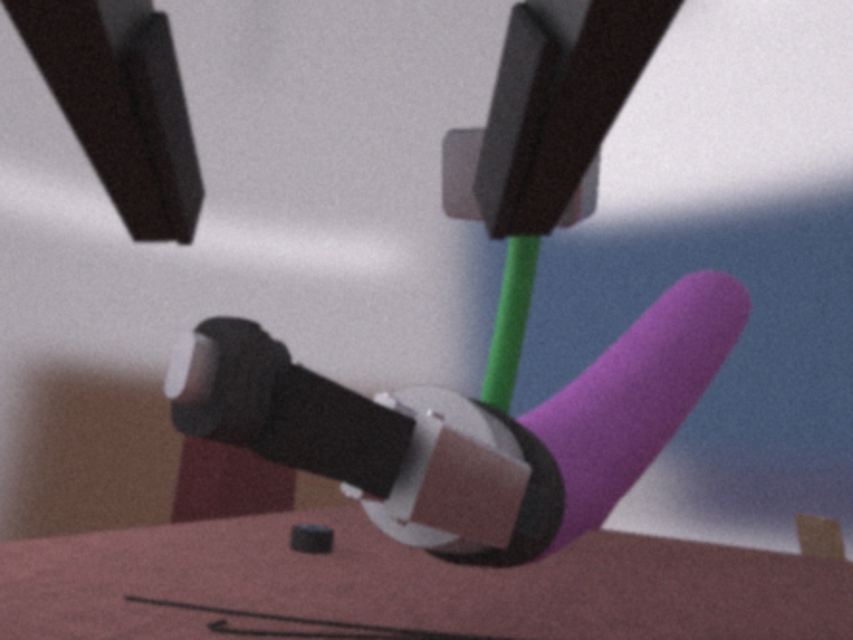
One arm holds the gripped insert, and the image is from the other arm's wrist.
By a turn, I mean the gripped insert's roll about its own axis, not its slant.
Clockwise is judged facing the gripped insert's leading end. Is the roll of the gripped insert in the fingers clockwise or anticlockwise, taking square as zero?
Anticlockwise
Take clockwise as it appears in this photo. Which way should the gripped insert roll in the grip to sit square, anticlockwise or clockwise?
Clockwise
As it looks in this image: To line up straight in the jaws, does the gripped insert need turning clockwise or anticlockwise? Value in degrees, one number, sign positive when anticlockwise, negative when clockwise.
-17
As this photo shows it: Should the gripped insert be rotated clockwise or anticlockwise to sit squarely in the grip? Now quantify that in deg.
17° clockwise
